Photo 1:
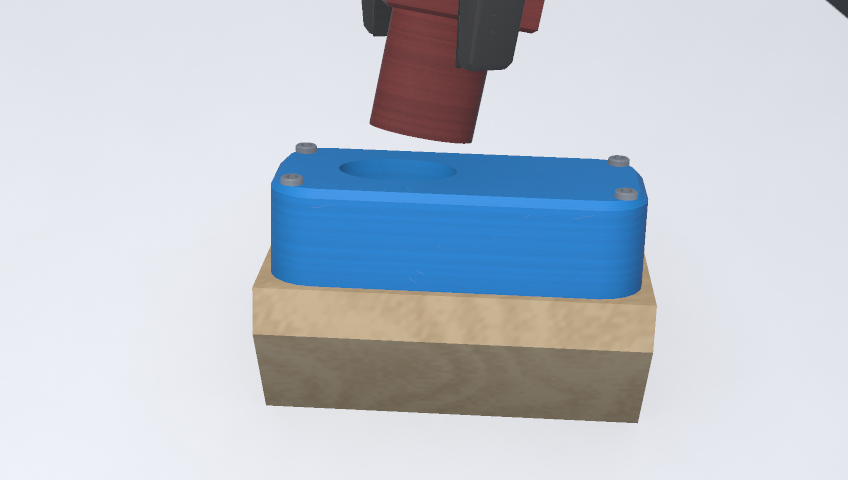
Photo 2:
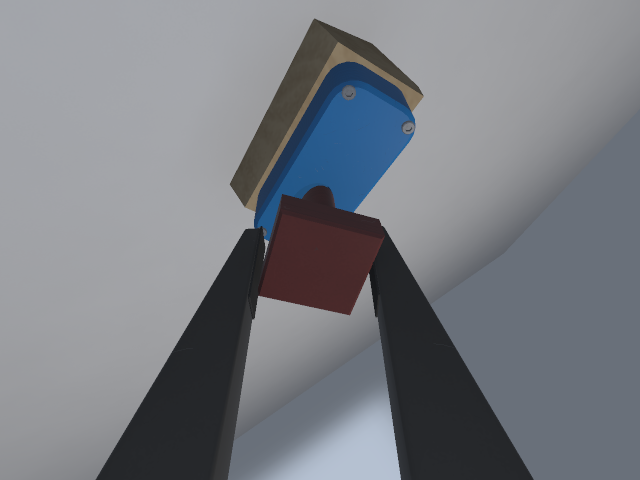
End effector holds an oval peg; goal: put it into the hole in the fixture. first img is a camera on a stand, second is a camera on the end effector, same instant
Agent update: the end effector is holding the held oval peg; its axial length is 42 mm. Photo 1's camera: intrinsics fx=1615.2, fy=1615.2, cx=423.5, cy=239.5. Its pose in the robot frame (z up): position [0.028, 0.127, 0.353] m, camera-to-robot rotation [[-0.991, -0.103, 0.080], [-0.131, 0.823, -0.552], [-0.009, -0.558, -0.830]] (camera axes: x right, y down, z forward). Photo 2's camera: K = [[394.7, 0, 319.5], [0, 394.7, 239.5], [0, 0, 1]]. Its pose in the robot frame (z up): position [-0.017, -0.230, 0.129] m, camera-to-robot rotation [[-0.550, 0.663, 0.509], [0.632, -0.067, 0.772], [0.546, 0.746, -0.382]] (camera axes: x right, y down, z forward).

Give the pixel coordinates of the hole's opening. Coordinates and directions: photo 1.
(398, 169)

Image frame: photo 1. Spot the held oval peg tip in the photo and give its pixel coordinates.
(420, 132)

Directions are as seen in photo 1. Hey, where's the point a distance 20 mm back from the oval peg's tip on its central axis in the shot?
(438, 48)

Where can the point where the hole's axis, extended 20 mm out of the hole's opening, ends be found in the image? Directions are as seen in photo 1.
(400, 86)

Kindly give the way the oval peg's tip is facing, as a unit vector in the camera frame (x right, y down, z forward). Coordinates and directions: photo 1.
[-0.20, 0.95, 0.23]

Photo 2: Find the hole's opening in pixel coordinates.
(309, 207)

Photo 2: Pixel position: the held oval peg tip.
(315, 211)

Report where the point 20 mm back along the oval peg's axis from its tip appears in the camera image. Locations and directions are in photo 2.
(316, 235)

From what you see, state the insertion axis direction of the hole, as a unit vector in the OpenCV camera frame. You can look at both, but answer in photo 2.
[-0.02, -0.66, 0.75]

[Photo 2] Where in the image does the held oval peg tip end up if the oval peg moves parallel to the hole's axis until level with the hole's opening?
(315, 199)

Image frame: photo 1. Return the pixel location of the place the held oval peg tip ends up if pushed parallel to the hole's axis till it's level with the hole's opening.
(419, 170)

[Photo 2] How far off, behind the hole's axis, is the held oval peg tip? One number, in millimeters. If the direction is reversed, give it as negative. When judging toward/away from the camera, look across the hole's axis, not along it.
-4

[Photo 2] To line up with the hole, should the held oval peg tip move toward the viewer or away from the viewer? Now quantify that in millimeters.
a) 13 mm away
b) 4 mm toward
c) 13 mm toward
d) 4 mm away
d

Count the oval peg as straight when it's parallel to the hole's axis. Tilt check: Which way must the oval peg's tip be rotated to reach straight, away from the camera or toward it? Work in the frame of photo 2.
The tip must be rotated 11° toward the camera.

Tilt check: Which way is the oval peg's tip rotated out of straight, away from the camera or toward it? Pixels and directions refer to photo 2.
The tip is rotated 11° away from the camera.

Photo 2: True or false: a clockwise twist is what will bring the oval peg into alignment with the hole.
True

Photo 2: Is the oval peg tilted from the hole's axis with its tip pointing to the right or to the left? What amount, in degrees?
0°

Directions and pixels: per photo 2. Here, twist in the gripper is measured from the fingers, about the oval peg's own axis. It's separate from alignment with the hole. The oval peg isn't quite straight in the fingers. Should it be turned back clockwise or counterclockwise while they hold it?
It should be turned back counterclockwise, 18 degrees.

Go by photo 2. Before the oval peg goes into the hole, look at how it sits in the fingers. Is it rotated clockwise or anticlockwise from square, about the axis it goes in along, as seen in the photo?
It's rotated clockwise from square.
